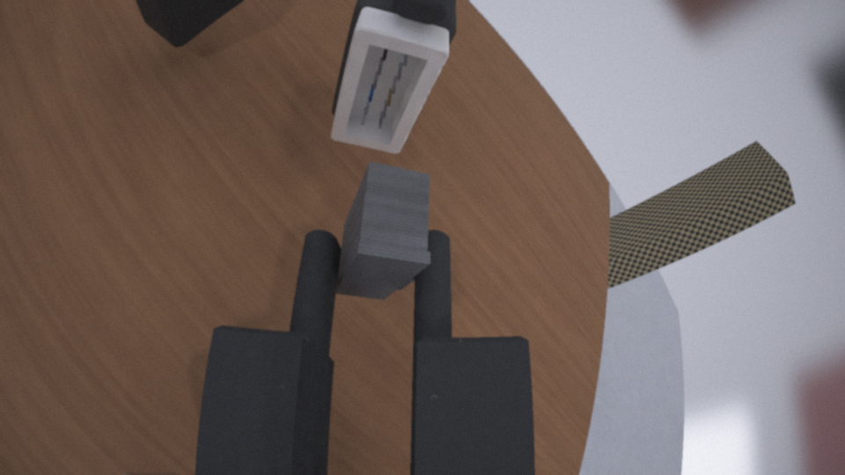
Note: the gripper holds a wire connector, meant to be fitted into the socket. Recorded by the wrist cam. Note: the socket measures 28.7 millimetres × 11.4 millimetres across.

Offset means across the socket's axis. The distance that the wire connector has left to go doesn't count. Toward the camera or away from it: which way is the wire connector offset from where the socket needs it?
Away
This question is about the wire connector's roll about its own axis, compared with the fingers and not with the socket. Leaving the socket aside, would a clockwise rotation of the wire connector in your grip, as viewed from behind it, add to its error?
Yes
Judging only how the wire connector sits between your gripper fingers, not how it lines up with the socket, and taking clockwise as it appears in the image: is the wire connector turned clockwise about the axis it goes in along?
Yes
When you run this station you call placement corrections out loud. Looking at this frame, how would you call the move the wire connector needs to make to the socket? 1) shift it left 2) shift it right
1
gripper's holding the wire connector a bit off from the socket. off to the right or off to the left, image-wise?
to the right
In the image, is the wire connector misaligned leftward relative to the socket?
No
